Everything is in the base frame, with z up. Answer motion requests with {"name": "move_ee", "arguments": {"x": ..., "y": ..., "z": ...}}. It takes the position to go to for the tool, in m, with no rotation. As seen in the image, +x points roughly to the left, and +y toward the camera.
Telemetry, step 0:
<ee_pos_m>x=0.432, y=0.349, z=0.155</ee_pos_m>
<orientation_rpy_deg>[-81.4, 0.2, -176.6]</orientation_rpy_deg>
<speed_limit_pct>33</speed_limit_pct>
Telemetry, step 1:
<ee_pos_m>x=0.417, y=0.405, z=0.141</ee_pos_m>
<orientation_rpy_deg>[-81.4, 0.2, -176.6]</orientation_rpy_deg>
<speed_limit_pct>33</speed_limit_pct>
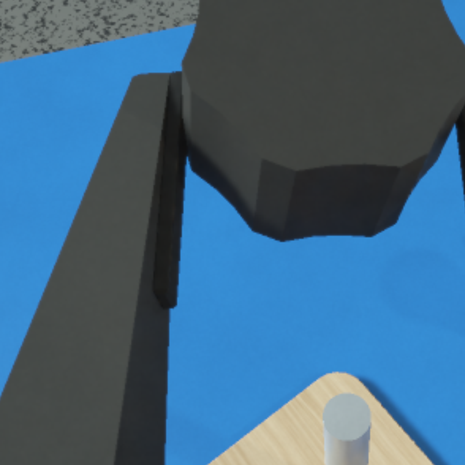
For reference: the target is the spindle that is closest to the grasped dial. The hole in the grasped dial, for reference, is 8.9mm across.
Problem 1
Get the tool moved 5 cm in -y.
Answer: {"name": "move_ee", "arguments": {"x": 0.417, "y": 0.355, "z": 0.141}}
